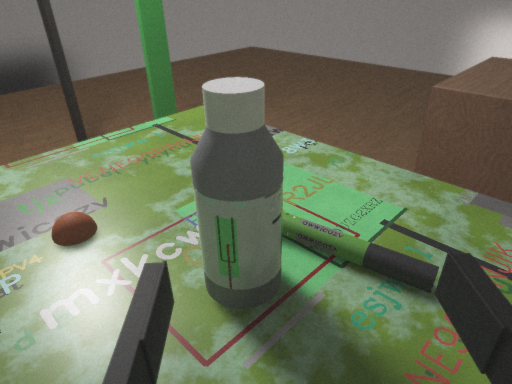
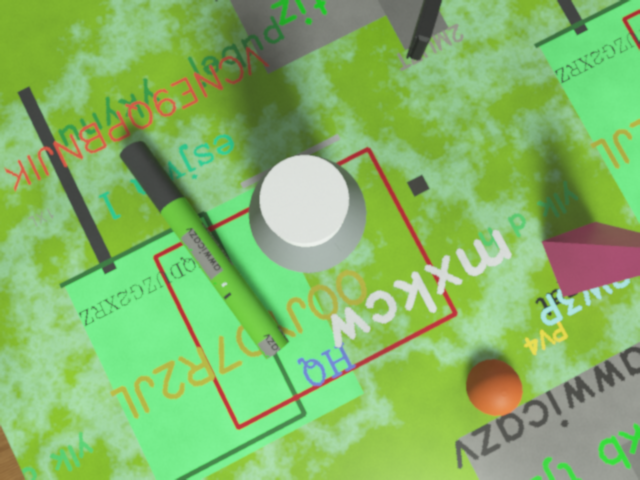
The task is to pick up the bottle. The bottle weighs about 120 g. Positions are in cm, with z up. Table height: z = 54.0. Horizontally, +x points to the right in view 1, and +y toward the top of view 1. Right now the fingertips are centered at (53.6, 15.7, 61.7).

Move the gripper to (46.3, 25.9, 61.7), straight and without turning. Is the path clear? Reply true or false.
false

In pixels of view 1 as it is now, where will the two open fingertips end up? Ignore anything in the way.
(77, 152) and (231, 148)
